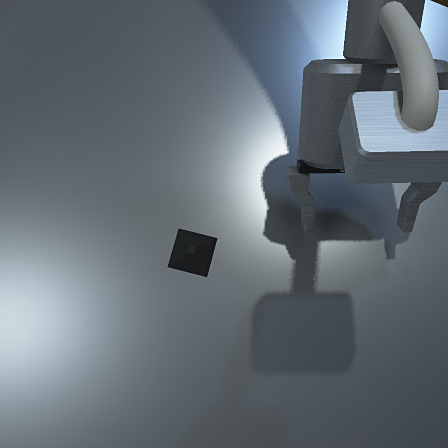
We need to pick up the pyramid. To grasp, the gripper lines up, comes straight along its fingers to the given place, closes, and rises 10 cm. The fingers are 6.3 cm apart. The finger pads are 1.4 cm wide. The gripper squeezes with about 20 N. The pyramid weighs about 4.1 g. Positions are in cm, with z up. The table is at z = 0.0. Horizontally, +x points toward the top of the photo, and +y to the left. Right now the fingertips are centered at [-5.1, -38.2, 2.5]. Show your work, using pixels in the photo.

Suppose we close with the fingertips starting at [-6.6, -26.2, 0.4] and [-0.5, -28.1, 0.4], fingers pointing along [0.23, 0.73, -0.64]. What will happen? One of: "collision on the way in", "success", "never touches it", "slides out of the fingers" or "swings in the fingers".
Open fingertips: [190, 254] and [215, 179]
Their height above the table: 0.4 cm
Way in: a finger hits the pyramid at [202, 266].
Answer: collision on the way in
